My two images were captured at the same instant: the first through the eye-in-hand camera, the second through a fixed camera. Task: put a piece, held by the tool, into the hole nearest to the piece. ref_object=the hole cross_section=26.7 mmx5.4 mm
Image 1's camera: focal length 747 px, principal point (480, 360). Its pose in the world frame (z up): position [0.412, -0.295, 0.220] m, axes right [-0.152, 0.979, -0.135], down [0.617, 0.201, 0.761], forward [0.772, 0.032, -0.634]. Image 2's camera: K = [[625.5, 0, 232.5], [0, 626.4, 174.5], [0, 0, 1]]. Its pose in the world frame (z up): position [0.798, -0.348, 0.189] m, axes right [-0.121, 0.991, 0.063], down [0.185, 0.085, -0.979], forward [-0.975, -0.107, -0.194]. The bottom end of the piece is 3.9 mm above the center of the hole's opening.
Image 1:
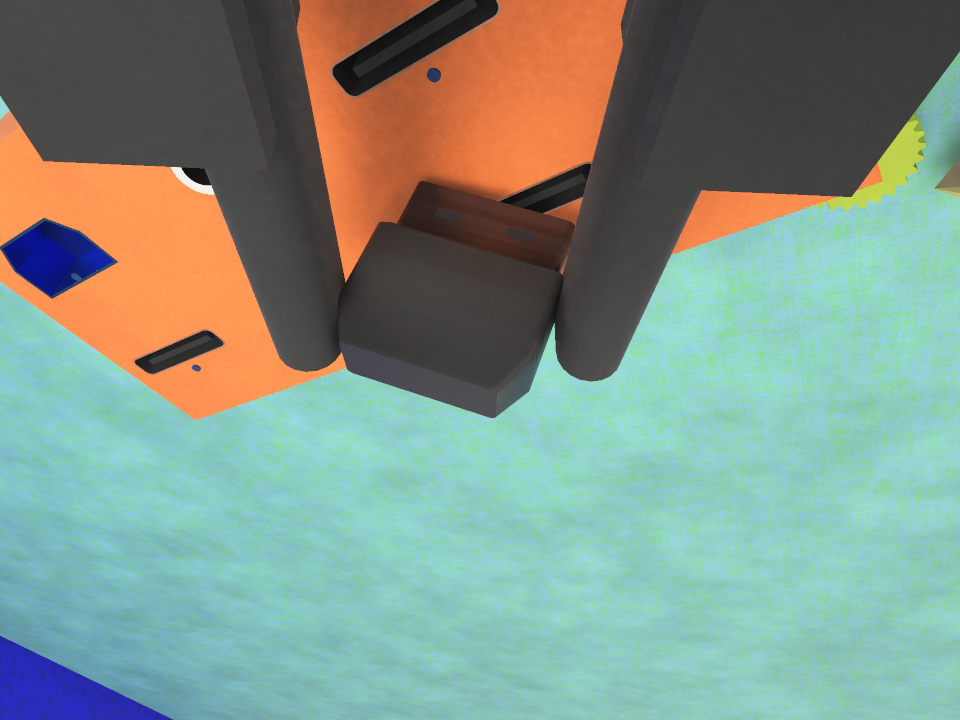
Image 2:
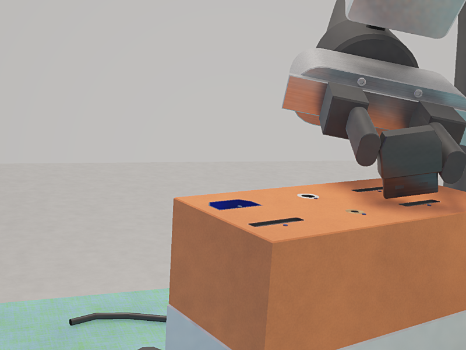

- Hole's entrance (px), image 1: (526, 204)
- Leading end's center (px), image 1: (495, 210)
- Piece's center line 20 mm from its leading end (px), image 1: (451, 308)
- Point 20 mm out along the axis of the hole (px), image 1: (513, 290)
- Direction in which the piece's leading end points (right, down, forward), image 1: [0.34, -0.82, 0.47]
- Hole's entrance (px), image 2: (419, 202)
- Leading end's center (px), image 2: (410, 193)
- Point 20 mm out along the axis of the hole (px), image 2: (424, 162)
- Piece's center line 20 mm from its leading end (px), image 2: (408, 155)
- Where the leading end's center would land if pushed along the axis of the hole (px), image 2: (409, 201)
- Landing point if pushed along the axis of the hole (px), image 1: (498, 194)

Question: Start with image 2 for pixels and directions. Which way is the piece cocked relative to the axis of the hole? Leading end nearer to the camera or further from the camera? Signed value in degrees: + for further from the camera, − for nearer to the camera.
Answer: 13

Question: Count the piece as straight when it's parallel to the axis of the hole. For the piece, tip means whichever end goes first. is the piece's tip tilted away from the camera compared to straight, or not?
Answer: yes

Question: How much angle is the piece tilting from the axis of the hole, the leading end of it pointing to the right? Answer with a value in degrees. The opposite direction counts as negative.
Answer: 8

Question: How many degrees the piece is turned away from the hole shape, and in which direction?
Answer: 36° clockwise

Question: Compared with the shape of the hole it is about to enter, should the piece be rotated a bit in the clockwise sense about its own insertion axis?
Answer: No

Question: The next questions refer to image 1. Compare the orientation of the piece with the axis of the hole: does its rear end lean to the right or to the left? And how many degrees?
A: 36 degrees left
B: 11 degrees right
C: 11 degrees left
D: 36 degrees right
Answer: C
